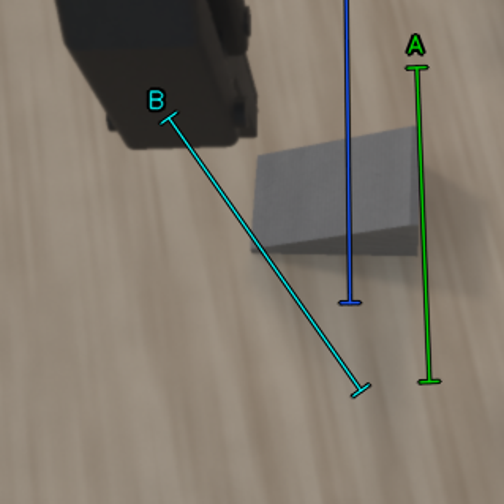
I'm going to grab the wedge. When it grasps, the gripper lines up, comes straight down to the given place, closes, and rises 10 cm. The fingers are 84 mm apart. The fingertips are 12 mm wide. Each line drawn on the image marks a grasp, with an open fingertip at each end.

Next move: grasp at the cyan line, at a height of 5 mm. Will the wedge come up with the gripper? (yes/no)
no
